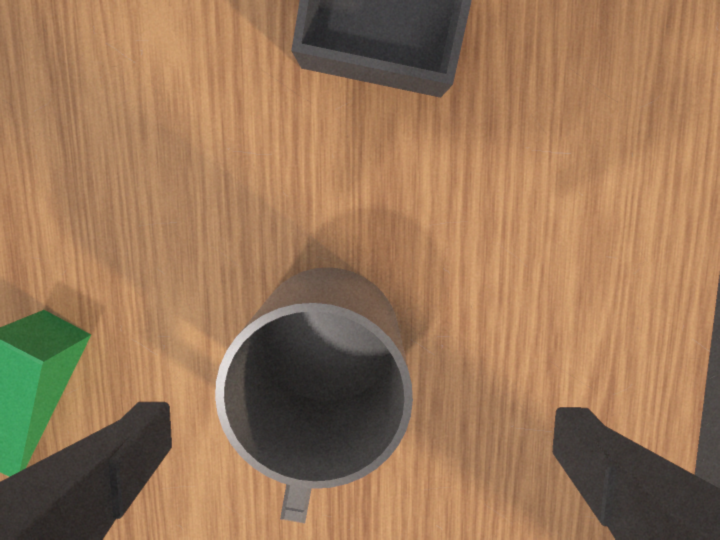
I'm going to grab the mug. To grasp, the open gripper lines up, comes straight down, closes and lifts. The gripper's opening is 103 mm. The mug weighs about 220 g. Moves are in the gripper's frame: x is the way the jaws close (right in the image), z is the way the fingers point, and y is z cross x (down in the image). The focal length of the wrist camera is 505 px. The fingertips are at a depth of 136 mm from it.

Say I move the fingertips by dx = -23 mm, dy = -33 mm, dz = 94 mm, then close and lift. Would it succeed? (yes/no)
no

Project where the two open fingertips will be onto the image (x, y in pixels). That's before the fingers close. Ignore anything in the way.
[194, 252] and [427, 255]

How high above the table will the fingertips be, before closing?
62 mm
